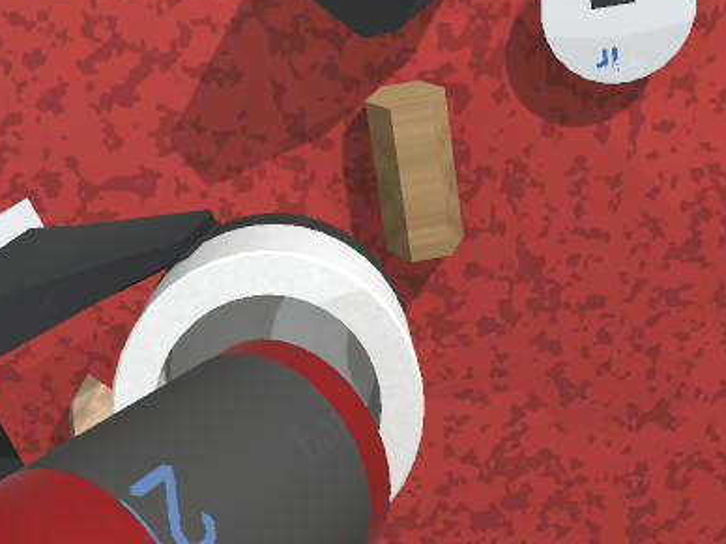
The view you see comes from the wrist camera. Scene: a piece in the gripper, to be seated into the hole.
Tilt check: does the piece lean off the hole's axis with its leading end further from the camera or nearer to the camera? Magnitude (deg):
6 degrees nearer

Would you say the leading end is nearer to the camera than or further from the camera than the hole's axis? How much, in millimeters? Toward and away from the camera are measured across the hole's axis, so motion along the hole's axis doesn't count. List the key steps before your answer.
Leading end at (291, 452), hole at (267, 408)
Gap along the axis ≈ 12.5 mm
Pushed straight in, it lands at (293, 413)
Its miss has a component of 2.9 px further from the camera
Scale that way ≈ 7.34 px/mm
Offset = 2.9 / 7.34 = 0.4 mm
So: 0.4 mm further

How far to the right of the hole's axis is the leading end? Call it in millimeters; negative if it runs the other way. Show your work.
Leading end at (291, 452), hole at (267, 408)
Gap along the axis ≈ 12.5 mm
Pushed straight in, it lands at (293, 413)
Its miss has a component of 25.9 px to the right
Scale that way ≈ 7.32 px/mm
Offset = 25.9 / 7.32 = 3.5 mm
So: 3.5

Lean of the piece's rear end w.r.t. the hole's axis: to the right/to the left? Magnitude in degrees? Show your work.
Leading end at (291, 452)
20 mm back along its center line: (194, 530)
If it were straight, that would be at (286, 533)
The difference has a component of 92.2 px to the left
At about 9.3 px/mm, that's 92.2 / 9.3 = 9.9 mm
Its rear end leans asin(9.9 / 20) = 30° that way, so its leading end points to the right
So: 30 degrees left
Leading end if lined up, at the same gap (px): (263, 447)
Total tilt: 30 degrees
